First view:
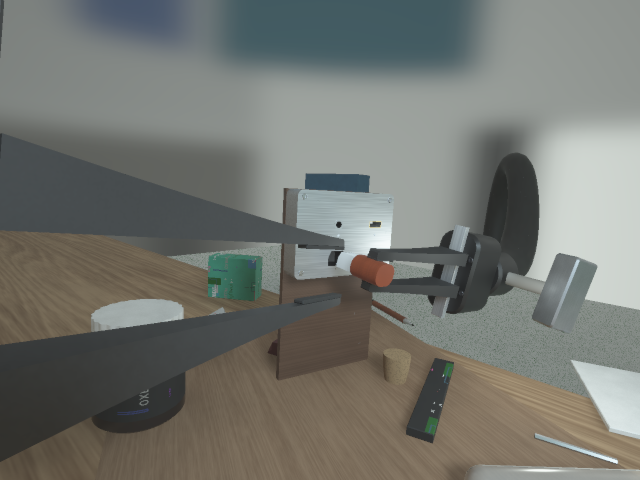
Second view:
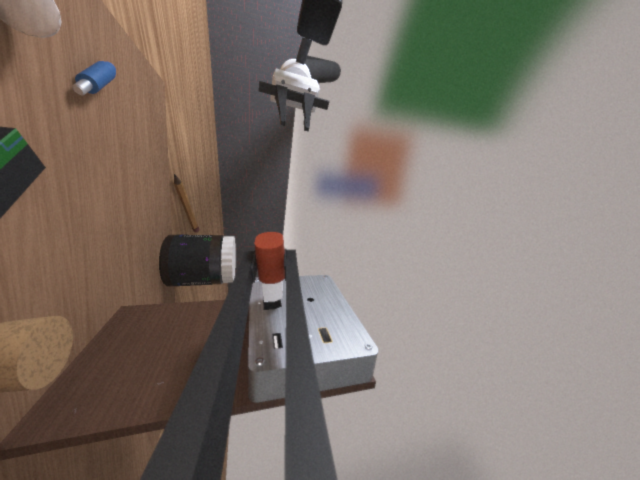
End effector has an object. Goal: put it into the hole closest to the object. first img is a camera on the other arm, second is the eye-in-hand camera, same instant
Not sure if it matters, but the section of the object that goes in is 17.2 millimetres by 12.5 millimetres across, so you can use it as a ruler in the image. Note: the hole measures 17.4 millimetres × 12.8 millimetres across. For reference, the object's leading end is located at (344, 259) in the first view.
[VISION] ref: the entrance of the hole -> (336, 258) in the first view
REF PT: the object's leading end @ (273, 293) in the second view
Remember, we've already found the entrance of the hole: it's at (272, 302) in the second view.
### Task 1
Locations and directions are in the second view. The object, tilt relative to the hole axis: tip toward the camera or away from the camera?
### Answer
Away
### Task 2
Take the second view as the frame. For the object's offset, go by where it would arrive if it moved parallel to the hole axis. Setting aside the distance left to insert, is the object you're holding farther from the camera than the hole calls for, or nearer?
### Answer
Nearer
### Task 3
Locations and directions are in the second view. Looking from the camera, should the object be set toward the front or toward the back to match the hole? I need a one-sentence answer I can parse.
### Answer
It should be set toward the back.
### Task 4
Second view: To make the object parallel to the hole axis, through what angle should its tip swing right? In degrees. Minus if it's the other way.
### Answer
-5
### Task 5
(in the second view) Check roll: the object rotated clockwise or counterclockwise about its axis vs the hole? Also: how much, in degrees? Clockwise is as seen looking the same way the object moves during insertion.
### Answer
Clockwise, 7°
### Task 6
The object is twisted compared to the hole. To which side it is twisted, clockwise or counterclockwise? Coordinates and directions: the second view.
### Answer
Clockwise
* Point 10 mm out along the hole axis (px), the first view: (343, 260)
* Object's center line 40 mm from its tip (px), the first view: (381, 274)
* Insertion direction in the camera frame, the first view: [-0.51, -0.14, 0.85]
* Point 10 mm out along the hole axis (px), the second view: (272, 290)
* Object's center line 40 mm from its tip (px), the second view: (269, 244)
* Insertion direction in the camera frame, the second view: [-0.09, 0.95, 0.30]
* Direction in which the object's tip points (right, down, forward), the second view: [-0.03, 0.88, 0.48]
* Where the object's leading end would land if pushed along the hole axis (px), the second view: (273, 303)
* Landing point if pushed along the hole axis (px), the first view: (338, 257)
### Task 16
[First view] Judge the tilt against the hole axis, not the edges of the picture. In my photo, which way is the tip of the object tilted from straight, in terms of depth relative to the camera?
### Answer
Toward the camera
